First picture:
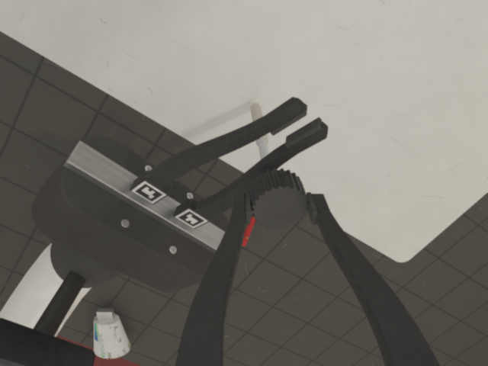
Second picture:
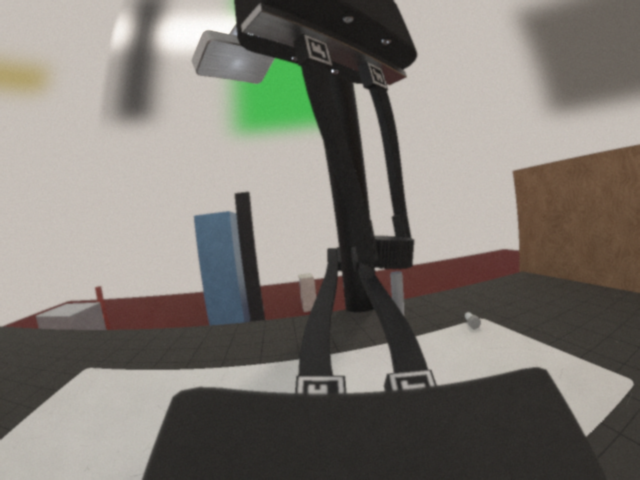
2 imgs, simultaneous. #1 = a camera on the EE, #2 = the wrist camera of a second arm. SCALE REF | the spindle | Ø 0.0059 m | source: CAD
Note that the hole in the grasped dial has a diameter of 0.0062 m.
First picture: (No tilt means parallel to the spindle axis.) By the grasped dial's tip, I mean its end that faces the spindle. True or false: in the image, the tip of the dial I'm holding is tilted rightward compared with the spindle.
False

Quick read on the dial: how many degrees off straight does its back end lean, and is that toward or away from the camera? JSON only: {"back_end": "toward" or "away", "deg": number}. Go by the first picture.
{"back_end": "away", "deg": 8}

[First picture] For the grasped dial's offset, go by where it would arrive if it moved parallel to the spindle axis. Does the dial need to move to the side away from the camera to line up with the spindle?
Yes

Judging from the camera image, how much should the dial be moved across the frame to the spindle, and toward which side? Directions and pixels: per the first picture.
2 mm toward the left
